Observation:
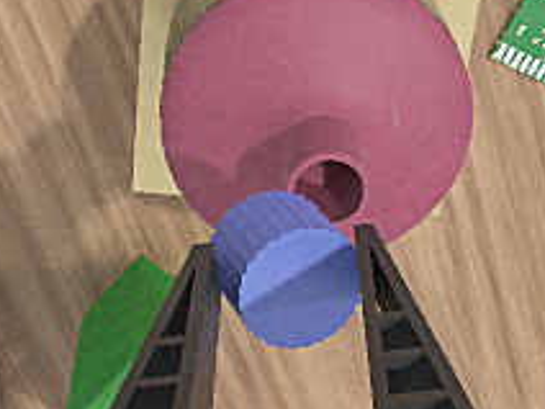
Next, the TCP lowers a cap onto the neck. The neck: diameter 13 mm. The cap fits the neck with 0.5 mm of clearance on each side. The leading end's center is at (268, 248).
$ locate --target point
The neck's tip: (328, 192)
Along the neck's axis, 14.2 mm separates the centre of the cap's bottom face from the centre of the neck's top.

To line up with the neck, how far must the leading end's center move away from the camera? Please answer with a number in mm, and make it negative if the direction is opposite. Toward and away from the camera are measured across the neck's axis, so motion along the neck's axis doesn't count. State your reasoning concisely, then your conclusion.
Leading end at (268, 248), neck at (328, 192)
Gap along the axis ≈ 14.2 mm
Pushed straight on, it lands at (265, 202)
Its miss has a component of 2.6 px away from the camera
Scale that way ≈ 5.97 px/mm
Offset = 2.6 / 5.97 = 0.4 mm
Answer: -0.4

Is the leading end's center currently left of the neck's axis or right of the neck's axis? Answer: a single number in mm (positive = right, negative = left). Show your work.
Leading end at (268, 248), neck at (328, 192)
Gap along the axis ≈ 14.2 mm
Pushed straight on, it lands at (265, 202)
Its miss has a component of 64.5 px left
Scale that way ≈ 6.69 px/mm
Offset = 64.5 / 6.69 = 9.6 mm
Answer: -9.6

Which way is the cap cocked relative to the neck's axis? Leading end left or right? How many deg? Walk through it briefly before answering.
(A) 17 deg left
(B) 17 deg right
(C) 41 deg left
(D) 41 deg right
Leading end at (268, 248)
10 mm back along its center line: (292, 278)
If it were straight, that would be at (271, 285)
The difference has a component of 22.3 px right
At about 7.5 px/mm, that's 22.3 / 7.5 = 3.0 mm
Its back end leans asin(3.0 / 10) = 17° that way, so its leading end points left
Answer: A
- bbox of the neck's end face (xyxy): [285, 152, 372, 230]
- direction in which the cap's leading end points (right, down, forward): [-0.34, -0.40, 0.85]
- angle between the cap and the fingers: 20 deg
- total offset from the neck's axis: 9.7 mm
